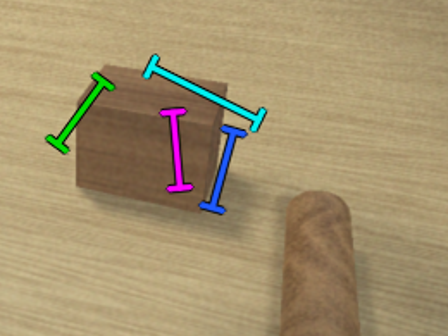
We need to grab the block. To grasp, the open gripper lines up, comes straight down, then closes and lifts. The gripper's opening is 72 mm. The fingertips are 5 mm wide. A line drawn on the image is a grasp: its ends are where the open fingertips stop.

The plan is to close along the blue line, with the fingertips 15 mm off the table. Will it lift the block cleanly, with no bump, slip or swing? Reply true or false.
false
